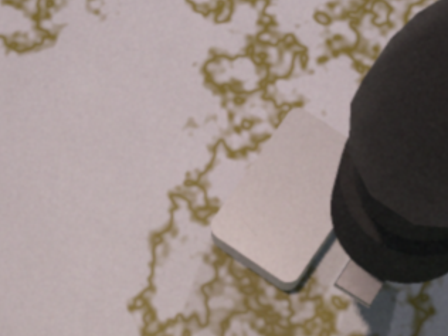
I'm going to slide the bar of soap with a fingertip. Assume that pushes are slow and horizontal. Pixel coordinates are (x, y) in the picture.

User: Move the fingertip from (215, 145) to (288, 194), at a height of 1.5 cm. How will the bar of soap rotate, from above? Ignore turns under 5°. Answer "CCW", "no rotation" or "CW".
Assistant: no rotation
